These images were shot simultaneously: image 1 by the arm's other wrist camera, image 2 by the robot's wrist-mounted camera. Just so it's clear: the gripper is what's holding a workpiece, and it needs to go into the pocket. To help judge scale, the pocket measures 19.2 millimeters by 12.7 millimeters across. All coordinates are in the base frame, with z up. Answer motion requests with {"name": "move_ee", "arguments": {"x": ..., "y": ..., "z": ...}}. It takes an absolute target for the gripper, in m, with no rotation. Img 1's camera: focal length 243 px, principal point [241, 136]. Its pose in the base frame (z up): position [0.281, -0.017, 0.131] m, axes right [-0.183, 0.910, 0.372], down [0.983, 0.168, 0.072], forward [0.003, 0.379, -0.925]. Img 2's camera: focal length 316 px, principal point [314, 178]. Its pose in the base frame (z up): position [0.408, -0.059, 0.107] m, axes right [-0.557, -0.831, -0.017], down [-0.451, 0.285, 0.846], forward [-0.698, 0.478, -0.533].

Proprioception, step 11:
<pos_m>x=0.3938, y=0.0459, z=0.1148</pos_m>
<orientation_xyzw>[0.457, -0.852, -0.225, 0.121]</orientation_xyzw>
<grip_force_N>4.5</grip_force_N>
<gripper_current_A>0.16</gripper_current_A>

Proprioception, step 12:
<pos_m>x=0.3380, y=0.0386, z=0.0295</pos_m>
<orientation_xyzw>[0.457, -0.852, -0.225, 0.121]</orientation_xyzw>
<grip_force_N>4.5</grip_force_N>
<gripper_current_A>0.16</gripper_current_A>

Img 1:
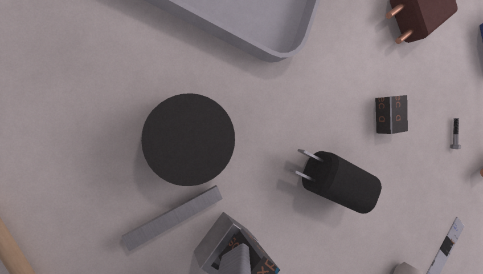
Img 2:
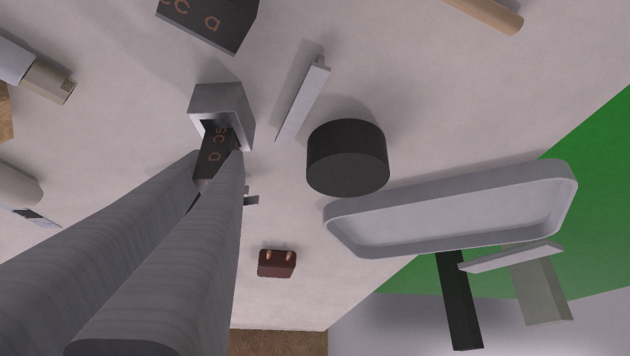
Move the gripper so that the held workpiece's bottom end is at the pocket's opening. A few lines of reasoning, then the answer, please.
Now at x=0.3380, y=0.0386, z=0.0295
Move by x=0.0041, y=-0.0025, z=-0.0005
x: 0.3380 + 0.0041 = 0.3421
y: 0.0386 - 0.0025 = 0.0361
z: 0.0295 - 0.0005 = 0.0290
=> {"name": "move_ee", "arguments": {"x": 0.3421, "y": 0.0361, "z": 0.0290}}

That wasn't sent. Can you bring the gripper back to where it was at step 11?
{"name": "move_ee", "arguments": {"x": 0.3938, "y": 0.0459, "z": 0.1148}}

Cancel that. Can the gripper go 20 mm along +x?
{"name": "move_ee", "arguments": {"x": 0.3580, "y": 0.0386, "z": 0.0295}}
